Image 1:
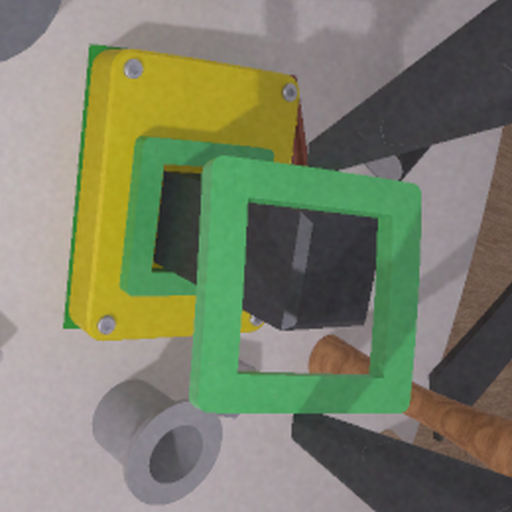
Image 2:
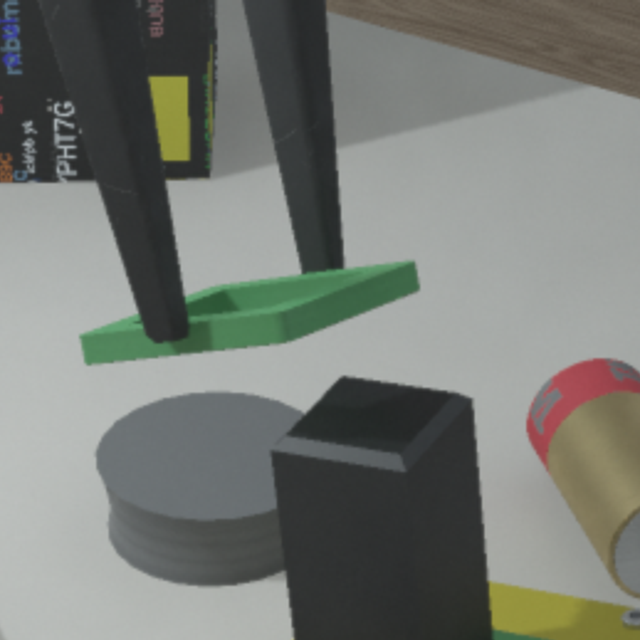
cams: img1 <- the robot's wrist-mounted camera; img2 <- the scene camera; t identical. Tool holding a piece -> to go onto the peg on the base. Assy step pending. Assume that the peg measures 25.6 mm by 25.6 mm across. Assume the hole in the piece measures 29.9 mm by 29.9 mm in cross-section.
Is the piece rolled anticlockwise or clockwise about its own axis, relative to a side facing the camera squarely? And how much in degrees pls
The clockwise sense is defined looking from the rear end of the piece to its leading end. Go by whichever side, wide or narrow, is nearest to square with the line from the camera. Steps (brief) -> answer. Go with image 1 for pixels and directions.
Across its leading end, its midline runs from (297, 409) to (311, 173)
Square to the camera, that would run from (302, 408) to (307, 173)
So it's rolled about 3° clockwise
Final answer: 3° clockwise
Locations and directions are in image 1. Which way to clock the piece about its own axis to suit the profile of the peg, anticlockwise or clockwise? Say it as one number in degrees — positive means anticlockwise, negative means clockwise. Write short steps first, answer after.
Across its leading end, its midline runs from (297, 409) to (311, 173)
Matched to the peg, that would run from (302, 408) to (307, 173)
So it's rolled about 3° clockwise
Final answer: 3
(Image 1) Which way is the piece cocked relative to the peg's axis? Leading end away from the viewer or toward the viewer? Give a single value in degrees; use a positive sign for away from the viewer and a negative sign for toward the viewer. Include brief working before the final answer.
Leading end at (307, 291)
10 mm back along its center line: (333, 291)
If it were straight, that would be at (343, 307)
The difference has a component of 12.2 px toward the viewer
At about 3.93 px/mm, that's 12.2 / 3.93 = 3.1 mm
Its rear end leans asin(3.1 / 10) = 18° that way, so its leading end points away from the viewer
Final answer: 18
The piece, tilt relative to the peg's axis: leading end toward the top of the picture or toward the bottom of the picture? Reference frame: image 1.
down
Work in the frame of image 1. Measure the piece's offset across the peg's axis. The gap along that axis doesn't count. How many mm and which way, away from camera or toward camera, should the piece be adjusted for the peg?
20.8 mm away from the camera.
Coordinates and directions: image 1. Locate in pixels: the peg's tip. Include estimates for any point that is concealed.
(341, 274)
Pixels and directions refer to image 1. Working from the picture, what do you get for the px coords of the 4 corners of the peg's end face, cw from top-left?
(312, 223), (383, 227), (365, 320), (295, 324)
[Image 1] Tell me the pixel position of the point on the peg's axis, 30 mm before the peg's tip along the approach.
(446, 319)
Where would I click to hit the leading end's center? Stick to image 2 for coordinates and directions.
(252, 328)
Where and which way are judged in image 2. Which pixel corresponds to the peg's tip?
(370, 414)
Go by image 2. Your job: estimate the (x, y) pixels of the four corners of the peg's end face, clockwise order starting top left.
(342, 375), (456, 392), (399, 454), (284, 435)
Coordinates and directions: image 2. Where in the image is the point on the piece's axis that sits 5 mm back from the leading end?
(247, 299)
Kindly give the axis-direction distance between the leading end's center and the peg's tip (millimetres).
13.3
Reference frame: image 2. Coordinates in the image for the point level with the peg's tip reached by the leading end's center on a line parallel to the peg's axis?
(260, 394)
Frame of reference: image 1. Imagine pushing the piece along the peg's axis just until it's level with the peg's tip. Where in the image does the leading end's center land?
(264, 271)
